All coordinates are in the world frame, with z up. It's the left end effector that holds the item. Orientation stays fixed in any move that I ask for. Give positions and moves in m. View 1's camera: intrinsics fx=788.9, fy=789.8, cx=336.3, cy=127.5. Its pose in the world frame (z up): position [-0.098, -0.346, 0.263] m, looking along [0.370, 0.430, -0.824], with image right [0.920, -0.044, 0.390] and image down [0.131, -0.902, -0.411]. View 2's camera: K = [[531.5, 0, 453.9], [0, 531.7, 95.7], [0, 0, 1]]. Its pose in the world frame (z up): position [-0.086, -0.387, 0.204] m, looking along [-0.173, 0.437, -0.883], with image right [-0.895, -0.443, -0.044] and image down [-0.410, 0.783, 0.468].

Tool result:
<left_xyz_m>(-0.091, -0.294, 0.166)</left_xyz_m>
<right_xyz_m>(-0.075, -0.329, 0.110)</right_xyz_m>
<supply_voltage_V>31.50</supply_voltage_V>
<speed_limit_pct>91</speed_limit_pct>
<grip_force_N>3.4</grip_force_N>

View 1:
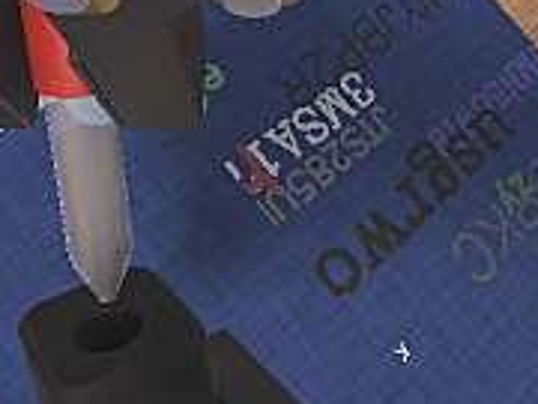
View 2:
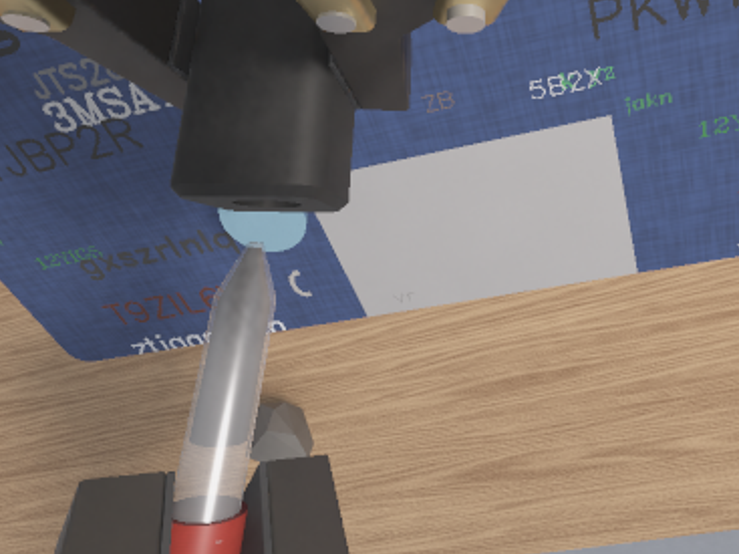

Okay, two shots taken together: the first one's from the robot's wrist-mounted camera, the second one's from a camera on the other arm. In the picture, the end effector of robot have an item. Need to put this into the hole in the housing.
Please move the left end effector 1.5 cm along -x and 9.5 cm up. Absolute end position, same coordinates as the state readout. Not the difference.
(-0.106, -0.294, 0.261)

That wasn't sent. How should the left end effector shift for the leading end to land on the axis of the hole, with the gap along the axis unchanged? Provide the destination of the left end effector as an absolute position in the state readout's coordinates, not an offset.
(-0.092, -0.294, 0.165)

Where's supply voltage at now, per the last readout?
31.50 V
